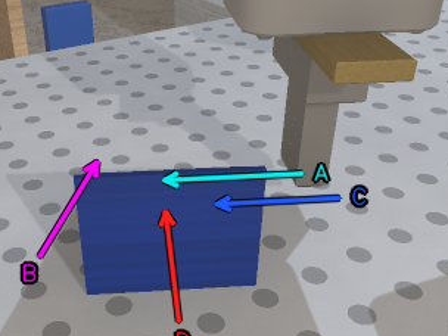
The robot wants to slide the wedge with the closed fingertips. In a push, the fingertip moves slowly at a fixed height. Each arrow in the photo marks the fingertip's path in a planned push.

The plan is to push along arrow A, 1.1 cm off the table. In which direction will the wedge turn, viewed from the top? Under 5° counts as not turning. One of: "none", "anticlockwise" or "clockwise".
anticlockwise
